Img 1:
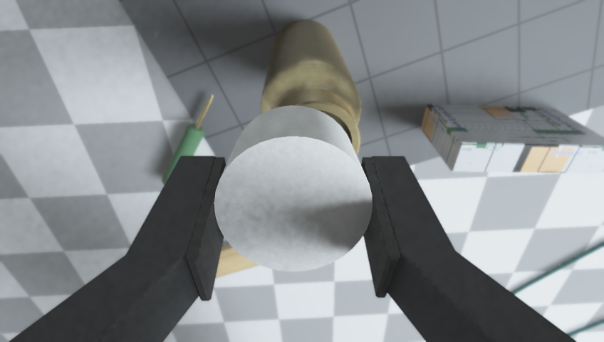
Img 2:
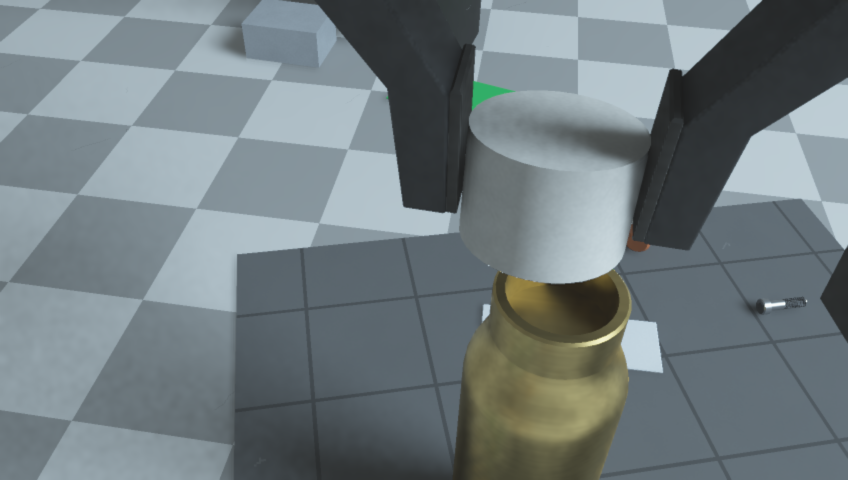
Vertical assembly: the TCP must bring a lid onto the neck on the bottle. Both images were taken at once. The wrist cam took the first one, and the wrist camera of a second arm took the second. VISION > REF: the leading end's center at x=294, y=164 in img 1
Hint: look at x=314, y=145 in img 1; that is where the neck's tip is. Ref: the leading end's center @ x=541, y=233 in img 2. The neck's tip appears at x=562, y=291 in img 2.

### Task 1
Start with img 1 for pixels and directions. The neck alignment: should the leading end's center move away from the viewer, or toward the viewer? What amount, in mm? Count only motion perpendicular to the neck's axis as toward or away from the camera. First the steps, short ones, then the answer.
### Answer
Img 1: leading end at x=294, y=164, neck at x=314, y=145
Img 2: leading end at x=541, y=233, neck at x=562, y=291
Let g be the gap along the axis, d the offset away from img 1's camera, and s the offset to the right in img 1
s ≈ -5.8 mm
In img 1 it looks 4.3 mm out along the axis: 0.49 g + 0.87 d + 0.05 s = 4.3
In img 2 it looks 9.8 mm out along the axis: 0.71 g - 0.7 d + 0.1 s = 9.8
Solving: g = 12.7 mm, d = -1.9 mm
Final answer: 1.9 mm away

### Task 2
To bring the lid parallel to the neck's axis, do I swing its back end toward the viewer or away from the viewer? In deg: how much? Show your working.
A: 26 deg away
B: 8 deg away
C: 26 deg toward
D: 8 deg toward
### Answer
If it were straight, the lid would be seen about 32° from end-on
It's seen about 24° from end-on
Its back end leans 32 - 24 = 8° toward the viewer, so its leading end points away from the viewer
Final answer: B

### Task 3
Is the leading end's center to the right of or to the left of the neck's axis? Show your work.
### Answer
Leading end at x=294, y=164, neck at x=314, y=145
Gap along the axis ≈ 12.8 mm
Pushed straight on, it lands at x=294, y=140
Its miss has a component of 19.8 px to the left
Scale that way ≈ 3.42 px/mm
Offset = 19.8 / 3.42 = 5.8 mm
Final answer: left

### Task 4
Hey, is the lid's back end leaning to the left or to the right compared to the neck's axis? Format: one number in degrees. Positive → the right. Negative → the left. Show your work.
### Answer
Leading end at x=294, y=164
20 mm back along its center line: x=294, y=205
If it were straight, that would be at x=294, y=216
The difference has a component of 0.8 px to the right
At about 4.88 px/mm, that's 0.8 / 4.88 = 0.2 mm
Its back end leans asin(0.2 / 20) = 1° that way, so its leading end points to the left
Final answer: 1
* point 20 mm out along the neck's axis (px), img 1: x=318, y=185
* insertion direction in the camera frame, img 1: [-0.04, -0.56, 0.83]
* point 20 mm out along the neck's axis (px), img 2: x=578, y=214
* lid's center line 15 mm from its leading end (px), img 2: x=552, y=163
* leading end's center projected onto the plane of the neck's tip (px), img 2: x=532, y=281

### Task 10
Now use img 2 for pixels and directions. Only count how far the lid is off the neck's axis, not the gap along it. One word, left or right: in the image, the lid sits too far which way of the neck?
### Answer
left

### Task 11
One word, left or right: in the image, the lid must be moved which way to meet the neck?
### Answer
right
